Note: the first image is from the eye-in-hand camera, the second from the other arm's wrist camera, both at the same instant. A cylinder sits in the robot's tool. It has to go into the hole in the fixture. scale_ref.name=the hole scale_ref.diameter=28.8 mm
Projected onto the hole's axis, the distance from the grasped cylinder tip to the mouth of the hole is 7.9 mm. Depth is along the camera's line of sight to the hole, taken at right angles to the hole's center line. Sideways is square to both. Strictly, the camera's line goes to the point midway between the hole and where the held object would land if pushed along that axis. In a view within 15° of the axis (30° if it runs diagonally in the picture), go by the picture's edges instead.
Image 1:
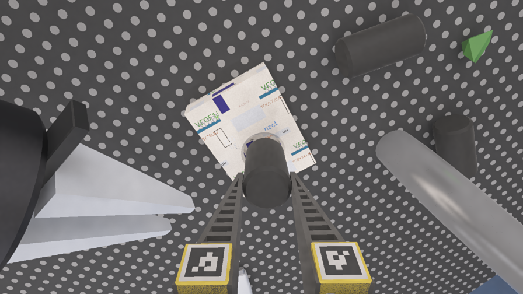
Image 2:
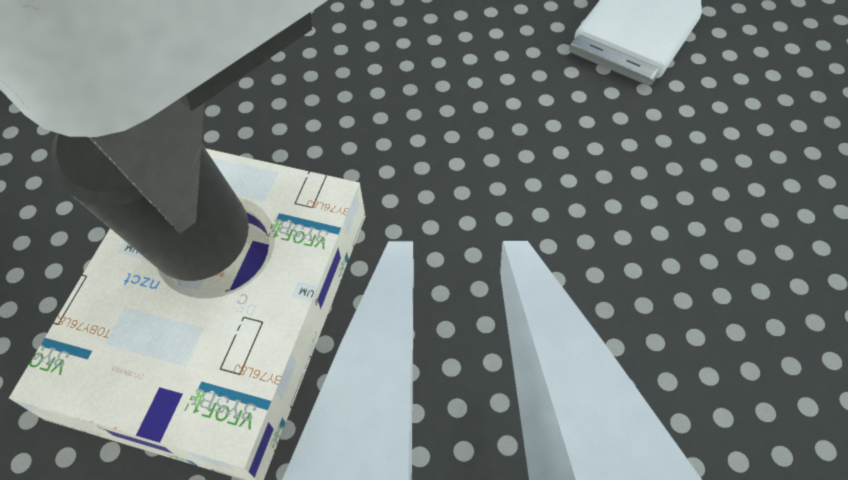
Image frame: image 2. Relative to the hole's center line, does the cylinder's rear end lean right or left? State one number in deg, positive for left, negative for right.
6
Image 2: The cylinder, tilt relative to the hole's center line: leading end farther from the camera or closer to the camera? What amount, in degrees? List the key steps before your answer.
If it were straight, the cylinder would be seen about 36° from end-on
It's seen about 29° from end-on
Its rear end leans 36 - 29 = 7° closer to the camera, so its leading end points farther from the camera
Answer: farther, 7°
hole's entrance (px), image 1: (263, 152)
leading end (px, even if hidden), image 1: (265, 155)
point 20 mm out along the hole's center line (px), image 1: (267, 166)
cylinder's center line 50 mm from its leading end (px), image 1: (267, 189)
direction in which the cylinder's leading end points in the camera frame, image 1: [-0.01, -0.35, 0.94]
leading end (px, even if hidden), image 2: (199, 234)
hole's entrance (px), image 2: (215, 244)
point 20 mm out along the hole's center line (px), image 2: (193, 204)
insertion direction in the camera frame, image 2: [0.02, 0.51, 0.86]
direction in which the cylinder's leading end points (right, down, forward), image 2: [0.03, 0.36, 0.93]
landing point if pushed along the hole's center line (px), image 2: (208, 249)
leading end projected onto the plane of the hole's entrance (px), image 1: (263, 149)
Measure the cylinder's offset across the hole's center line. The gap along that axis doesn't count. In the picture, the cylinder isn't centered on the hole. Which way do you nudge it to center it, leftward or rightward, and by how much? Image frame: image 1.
Leftward, 0.7 mm
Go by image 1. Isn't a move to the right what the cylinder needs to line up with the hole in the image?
No
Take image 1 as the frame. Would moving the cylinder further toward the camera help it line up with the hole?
No
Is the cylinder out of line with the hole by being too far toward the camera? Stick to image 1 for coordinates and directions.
Yes
